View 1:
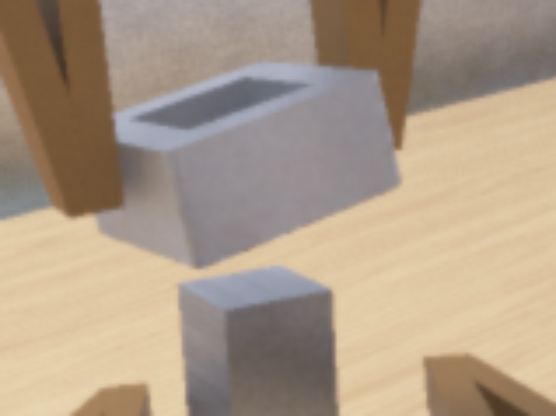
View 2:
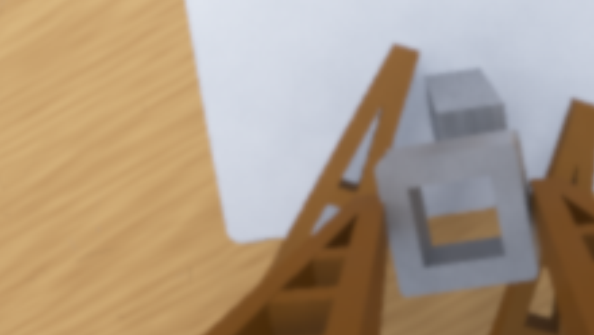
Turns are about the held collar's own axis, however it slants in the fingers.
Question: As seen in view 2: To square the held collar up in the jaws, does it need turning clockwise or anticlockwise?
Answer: Clockwise
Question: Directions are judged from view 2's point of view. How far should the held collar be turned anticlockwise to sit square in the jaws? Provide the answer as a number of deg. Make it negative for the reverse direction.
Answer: -6
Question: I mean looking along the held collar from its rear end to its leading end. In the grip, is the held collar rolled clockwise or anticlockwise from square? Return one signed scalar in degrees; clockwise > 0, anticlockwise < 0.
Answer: -6
